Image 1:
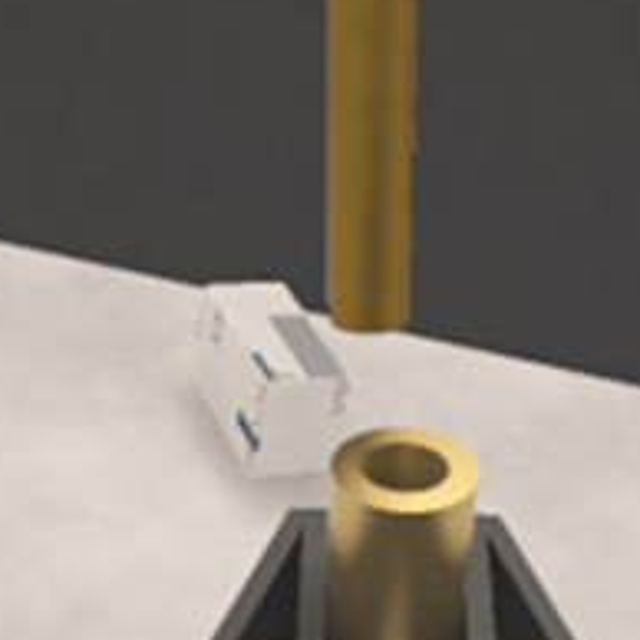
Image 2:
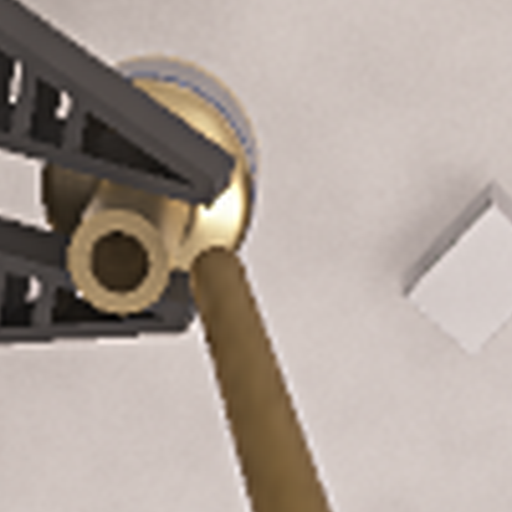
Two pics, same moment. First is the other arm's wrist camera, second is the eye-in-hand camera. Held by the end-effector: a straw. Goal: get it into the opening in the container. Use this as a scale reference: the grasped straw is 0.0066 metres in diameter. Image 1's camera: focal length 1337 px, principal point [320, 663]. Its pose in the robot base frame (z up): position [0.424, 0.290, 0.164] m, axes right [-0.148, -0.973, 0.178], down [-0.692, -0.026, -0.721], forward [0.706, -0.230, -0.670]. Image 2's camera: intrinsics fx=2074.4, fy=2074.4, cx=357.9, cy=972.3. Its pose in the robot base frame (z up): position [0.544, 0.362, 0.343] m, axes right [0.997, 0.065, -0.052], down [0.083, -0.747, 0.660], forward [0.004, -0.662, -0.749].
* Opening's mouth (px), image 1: [404, 467]
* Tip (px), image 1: [368, 321]
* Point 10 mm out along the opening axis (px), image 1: [413, 355]
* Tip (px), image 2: [217, 274]
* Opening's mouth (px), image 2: [119, 262]
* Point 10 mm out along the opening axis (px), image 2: [110, 284]
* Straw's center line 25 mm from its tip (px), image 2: [236, 335]
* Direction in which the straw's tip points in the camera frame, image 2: [-0.14, -0.54, 0.83]
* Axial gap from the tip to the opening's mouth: 6.6 mm
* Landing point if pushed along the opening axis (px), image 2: [220, 260]
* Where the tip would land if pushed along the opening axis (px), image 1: [364, 390]
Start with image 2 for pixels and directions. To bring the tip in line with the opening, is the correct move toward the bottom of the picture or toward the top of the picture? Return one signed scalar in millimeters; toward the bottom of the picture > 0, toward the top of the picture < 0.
0.3
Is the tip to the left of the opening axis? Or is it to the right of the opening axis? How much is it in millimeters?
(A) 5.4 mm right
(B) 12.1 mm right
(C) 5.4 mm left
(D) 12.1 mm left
B
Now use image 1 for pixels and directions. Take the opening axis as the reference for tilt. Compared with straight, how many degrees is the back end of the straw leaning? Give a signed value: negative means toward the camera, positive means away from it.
+8°
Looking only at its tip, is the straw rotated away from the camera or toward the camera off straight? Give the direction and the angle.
Toward the camera, 8°
